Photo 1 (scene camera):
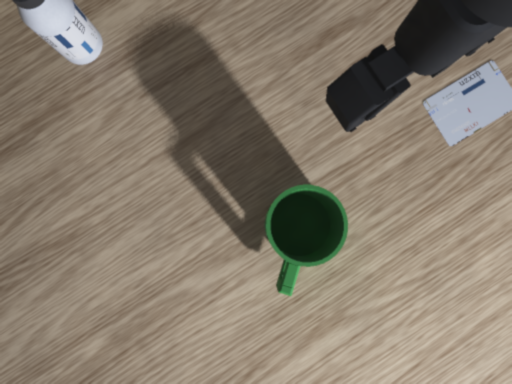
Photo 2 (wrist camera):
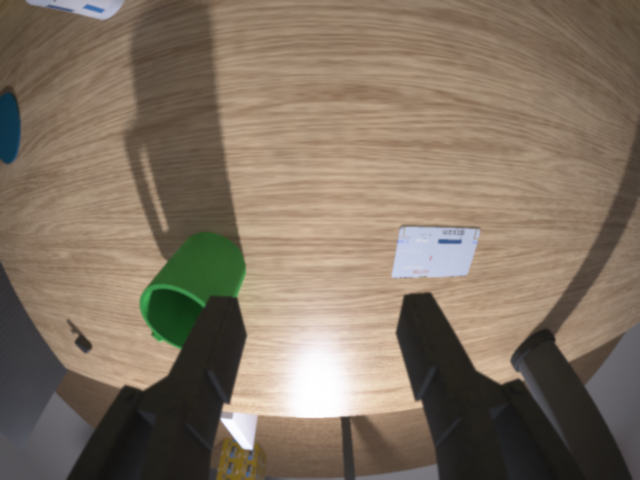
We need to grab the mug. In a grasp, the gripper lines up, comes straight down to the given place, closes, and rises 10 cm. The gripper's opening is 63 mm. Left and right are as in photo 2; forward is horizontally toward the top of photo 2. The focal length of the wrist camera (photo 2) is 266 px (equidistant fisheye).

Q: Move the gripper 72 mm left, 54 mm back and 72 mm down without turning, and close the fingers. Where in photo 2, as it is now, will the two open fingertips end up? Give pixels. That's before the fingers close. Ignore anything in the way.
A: (188, 298) and (264, 301)

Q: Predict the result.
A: It's held firmly, and lifts cleanly.
